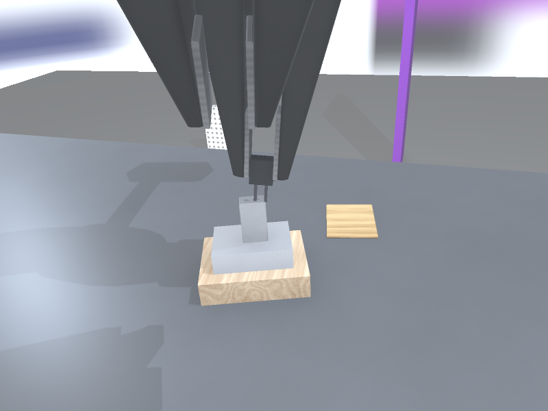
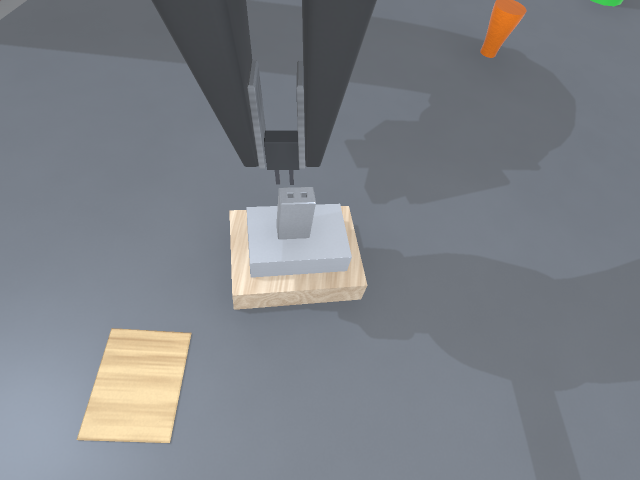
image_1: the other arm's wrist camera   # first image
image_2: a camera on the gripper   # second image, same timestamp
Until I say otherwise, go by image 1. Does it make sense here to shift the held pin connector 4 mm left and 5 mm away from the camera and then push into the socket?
Not yet. Tilt the held pin connector's tail end 6° left, pivoting on its tip. Roll it 8° counterclockwise, as seen from its tail end. Then make that move, and slide it straight in.
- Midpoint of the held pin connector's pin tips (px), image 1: [260, 200]
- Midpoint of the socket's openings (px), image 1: [252, 199]
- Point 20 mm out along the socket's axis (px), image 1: [248, 162]
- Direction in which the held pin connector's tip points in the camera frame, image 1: [-0.05, 0.87, 0.49]
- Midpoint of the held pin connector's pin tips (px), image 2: [285, 183]
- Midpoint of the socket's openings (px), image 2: [297, 194]
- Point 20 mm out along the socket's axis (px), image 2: [302, 155]
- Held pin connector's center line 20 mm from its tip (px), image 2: [281, 142]
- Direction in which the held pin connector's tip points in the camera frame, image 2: [-0.02, 0.56, 0.83]
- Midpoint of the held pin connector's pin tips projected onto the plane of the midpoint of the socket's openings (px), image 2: [284, 185]
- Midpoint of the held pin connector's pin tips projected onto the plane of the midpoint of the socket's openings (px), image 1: [260, 203]
